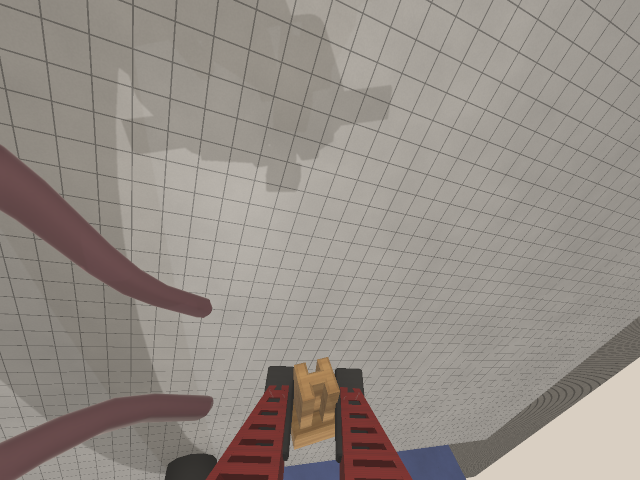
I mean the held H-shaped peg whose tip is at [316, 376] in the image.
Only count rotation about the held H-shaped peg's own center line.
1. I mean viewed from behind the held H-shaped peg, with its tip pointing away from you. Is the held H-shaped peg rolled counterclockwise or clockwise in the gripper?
Clockwise
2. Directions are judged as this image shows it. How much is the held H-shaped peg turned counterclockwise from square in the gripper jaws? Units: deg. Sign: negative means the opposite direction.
18
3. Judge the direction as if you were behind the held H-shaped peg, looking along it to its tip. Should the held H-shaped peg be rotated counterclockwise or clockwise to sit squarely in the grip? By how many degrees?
Counterclockwise, 18°
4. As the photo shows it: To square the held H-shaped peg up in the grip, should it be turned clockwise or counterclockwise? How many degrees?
Clockwise, 18°
